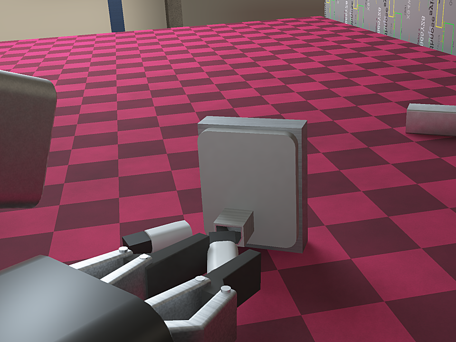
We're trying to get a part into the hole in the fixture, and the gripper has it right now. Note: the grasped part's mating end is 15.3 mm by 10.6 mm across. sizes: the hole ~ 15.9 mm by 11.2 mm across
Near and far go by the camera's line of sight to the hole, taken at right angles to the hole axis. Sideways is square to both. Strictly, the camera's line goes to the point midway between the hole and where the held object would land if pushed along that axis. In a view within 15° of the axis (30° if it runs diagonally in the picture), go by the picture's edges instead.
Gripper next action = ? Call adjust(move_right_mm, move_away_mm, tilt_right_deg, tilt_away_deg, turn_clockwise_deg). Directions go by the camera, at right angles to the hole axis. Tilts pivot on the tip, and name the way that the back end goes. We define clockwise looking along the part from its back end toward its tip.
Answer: adjust(1.8, 3.0, -17, 12, 0)
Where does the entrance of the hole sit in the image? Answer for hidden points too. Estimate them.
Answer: x=228, y=234
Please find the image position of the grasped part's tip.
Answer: x=222, y=239
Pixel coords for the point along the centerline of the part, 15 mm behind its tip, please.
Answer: x=222, y=251
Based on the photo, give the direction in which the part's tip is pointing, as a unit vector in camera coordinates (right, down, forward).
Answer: [-0.03, -0.36, 0.93]
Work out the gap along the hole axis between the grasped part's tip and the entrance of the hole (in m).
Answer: 0.012
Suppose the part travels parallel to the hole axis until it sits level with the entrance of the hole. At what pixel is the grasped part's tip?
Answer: x=228, y=229
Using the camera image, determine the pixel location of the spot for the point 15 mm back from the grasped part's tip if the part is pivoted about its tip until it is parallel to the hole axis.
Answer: x=213, y=251
